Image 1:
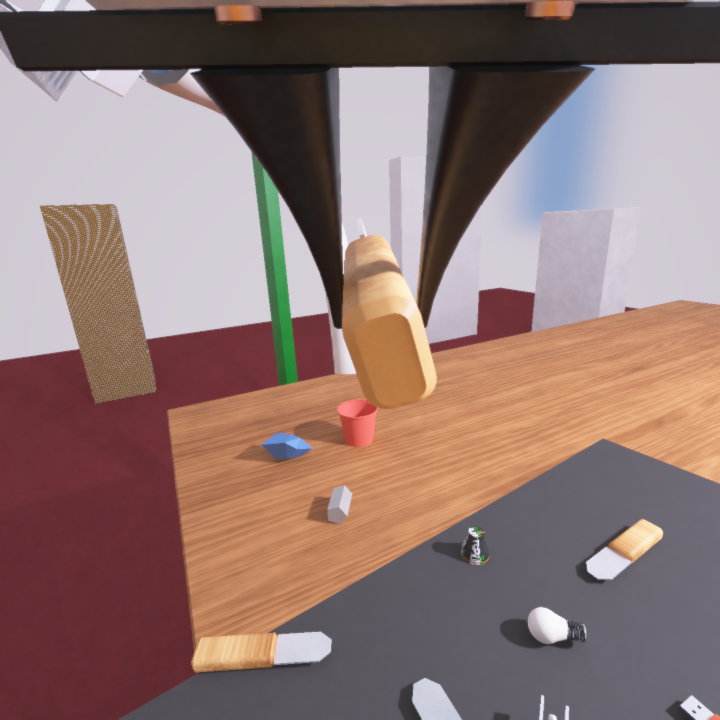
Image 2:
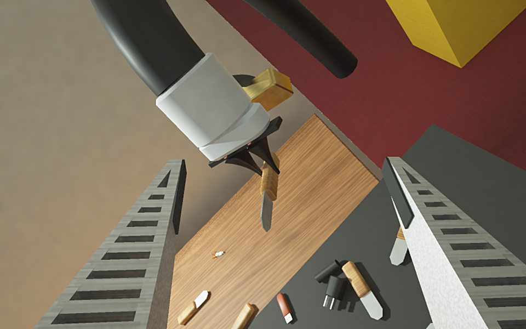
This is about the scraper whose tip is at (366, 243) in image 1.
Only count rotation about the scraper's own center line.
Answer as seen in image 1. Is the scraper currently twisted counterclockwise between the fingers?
yes
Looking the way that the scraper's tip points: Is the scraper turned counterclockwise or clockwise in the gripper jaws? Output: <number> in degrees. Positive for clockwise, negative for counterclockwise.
-16.9
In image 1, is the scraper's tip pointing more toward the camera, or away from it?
away
